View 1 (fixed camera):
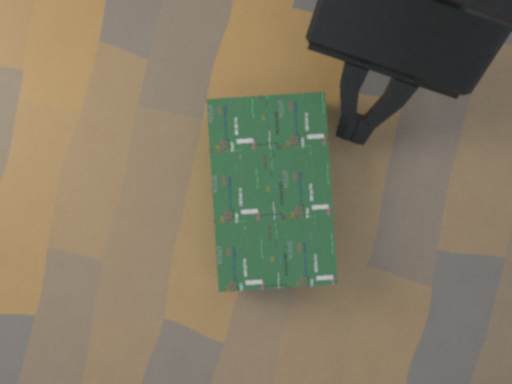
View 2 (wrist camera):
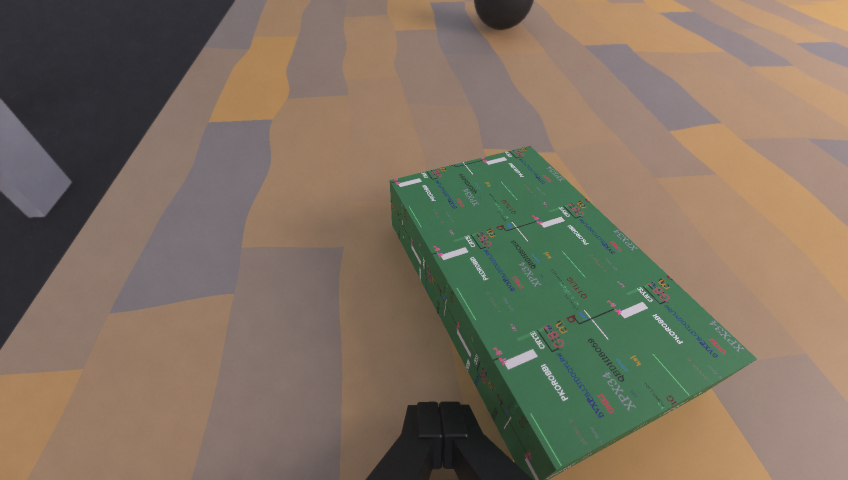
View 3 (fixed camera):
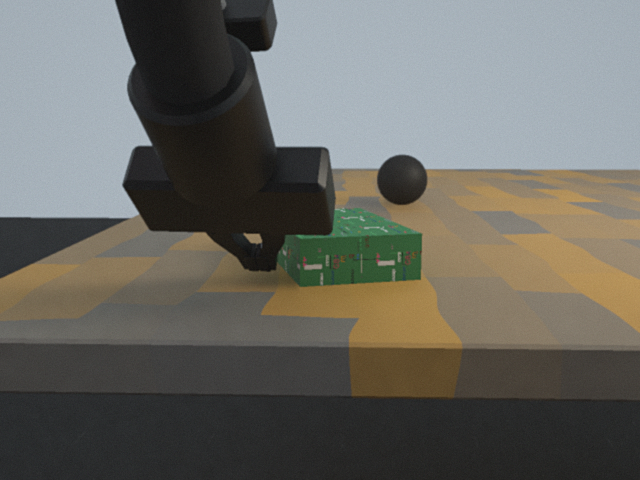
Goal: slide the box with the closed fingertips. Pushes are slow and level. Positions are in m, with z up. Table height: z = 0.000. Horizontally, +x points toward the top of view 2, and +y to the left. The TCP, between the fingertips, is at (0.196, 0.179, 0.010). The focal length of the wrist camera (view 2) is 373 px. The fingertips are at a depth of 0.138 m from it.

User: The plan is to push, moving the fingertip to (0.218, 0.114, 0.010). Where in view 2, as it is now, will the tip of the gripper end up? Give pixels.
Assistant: (594, 361)

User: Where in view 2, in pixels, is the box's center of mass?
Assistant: (529, 275)

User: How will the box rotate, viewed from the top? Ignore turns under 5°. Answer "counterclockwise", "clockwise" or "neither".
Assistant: counterclockwise
